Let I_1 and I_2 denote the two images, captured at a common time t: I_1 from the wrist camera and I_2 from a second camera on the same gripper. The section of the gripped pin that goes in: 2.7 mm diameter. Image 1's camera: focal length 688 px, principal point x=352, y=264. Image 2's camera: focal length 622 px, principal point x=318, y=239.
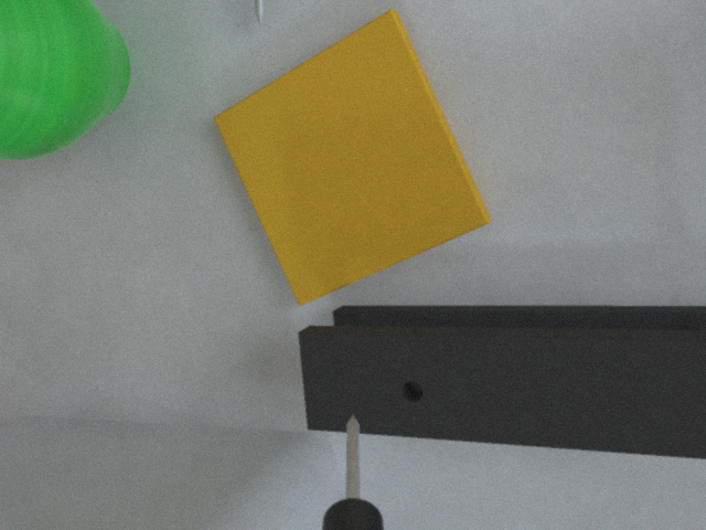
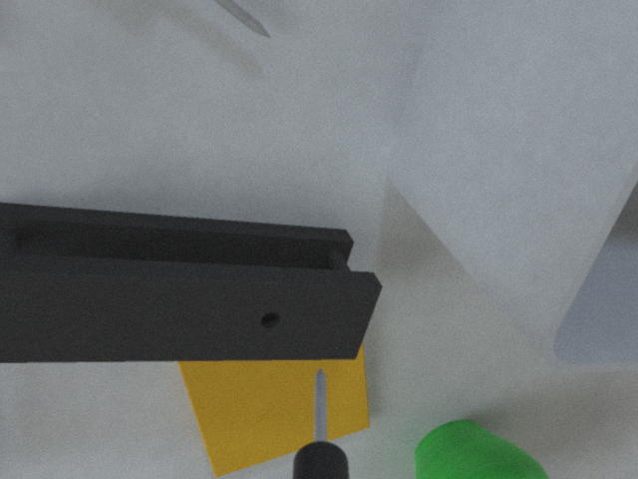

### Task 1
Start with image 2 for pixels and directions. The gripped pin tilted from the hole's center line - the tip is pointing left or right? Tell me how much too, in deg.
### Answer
Right, 12°

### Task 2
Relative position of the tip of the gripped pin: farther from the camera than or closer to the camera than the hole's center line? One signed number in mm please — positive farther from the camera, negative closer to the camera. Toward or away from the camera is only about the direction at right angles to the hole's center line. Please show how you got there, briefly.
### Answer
Image 2: tip at x=320, y=368, hole at x=270, y=320
Image 1: tip at x=352, y=416, hole at x=412, y=391
Let g be the gap along the axis, d the offset away from image 2's camera, and s the offset to the right in image 2
s ≈ 7.1 mm
In image 2 it looks 15.3 mm out along the axis: 0.67 g + 0.74 d - 0.02 s = 15.3
In image 1 it looks -6.7 mm across the axis (right is positive): -0.94 d - 0.33 s = -6.7
Solving: g = 17.9 mm, d = 4.6 mm
Final answer: 4.6

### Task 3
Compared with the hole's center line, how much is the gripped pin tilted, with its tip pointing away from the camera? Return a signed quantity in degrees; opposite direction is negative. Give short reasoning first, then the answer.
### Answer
If it were straight, the gripped pin would be seen about 48° from end-on
It's seen about 30° from end-on
Its back end leans 48 - 30 = 18° closer to the camera, so its tip points farther from the camera
Final answer: 18

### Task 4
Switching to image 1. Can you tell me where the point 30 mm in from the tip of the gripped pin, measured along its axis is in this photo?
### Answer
x=352, y=503

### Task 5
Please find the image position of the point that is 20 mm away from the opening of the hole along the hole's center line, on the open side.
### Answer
x=386, y=423

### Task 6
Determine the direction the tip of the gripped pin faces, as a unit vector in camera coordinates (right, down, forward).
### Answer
[0.00, -0.32, 0.95]

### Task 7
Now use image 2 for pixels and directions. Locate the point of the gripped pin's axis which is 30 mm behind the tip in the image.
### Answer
x=320, y=446

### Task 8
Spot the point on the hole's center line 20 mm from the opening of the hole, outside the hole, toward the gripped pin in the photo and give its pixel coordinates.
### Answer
x=290, y=373

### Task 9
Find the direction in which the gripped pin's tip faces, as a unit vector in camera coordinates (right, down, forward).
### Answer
[0.00, -0.32, 0.95]

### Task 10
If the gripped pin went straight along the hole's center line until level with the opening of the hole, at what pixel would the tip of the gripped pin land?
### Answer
x=300, y=322

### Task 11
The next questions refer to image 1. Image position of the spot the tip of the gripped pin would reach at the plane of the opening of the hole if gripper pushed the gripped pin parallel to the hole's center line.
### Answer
x=379, y=388
